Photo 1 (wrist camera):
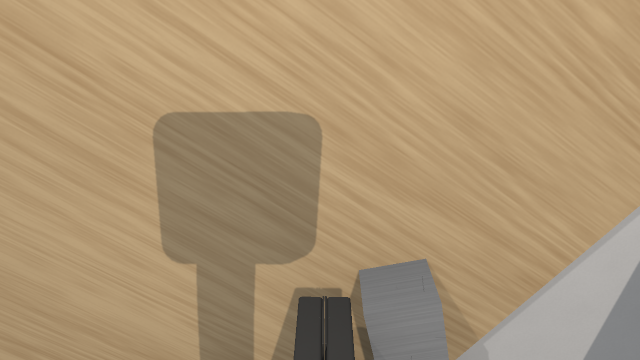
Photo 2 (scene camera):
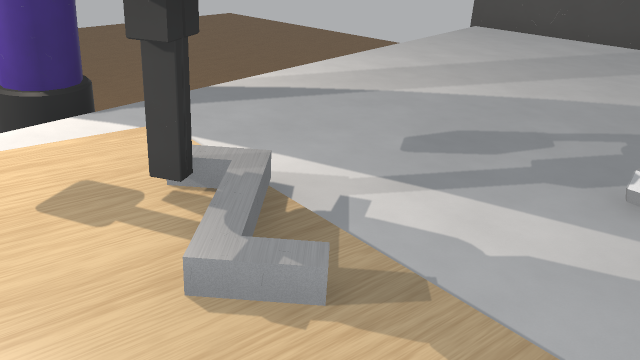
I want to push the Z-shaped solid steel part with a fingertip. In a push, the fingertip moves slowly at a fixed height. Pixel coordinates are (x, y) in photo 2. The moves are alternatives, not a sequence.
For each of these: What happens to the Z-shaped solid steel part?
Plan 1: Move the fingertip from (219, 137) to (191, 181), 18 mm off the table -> It slides, and turns counterclockwise by about 10° (seen from above).
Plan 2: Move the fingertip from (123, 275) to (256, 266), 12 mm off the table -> It slides, and turns counterclockwise by about 25° (seen from above).
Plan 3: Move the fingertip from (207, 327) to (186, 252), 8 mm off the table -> It slides, and turns clockwise by about 15° (seen from above).
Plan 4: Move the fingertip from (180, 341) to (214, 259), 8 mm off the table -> It slides along with almost no turn.
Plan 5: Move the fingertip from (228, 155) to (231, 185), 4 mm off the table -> It slides along with almost no turn.
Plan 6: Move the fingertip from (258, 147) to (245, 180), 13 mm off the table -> It slides along with almost no turn.
